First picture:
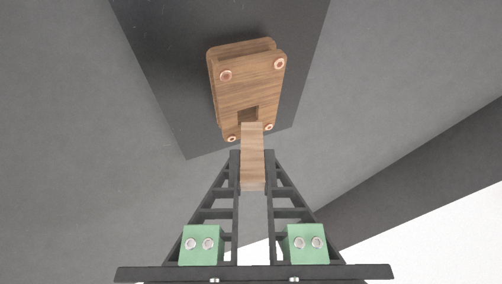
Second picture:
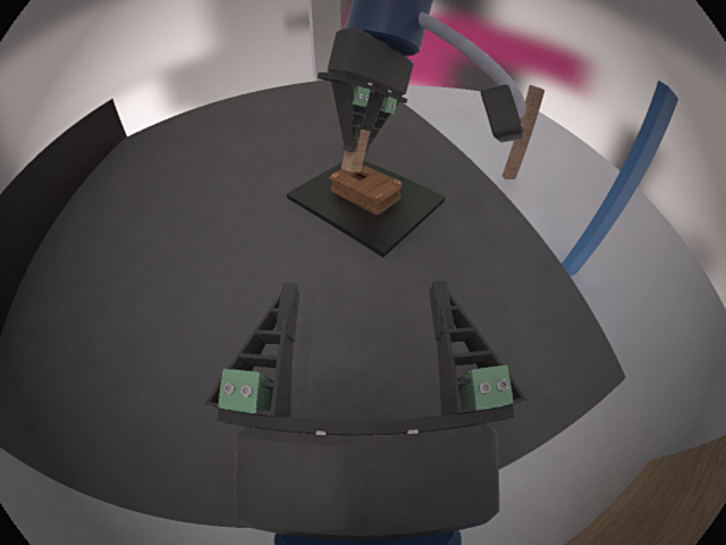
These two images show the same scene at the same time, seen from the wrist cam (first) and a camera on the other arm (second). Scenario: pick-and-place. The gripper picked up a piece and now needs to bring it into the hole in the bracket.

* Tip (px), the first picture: (251, 128)
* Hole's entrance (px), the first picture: (248, 115)
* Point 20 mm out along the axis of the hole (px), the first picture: (260, 138)
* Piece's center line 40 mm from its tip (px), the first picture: (252, 180)
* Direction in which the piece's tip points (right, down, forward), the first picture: [-0.01, -0.84, 0.54]
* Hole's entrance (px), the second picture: (359, 175)
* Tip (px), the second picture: (351, 170)
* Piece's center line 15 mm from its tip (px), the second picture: (353, 156)
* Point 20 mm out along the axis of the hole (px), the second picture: (359, 158)
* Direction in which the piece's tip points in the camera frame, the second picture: [-0.21, 0.81, 0.55]
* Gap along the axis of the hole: 3 mm
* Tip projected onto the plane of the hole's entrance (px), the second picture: (351, 172)
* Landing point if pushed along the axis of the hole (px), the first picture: (250, 125)

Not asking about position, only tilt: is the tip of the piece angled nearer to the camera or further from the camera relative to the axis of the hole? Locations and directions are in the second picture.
Nearer

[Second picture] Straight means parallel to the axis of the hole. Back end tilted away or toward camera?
away

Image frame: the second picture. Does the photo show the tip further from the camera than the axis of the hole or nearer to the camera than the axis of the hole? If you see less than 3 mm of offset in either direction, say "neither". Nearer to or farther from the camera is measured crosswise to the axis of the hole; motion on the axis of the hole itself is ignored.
Further

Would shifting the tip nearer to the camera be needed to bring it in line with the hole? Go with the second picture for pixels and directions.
Yes

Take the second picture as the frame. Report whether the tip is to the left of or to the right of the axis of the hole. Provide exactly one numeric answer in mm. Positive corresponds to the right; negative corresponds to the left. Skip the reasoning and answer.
-9

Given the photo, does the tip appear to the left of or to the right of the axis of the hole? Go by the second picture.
Left

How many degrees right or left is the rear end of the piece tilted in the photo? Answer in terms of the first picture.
21° left.
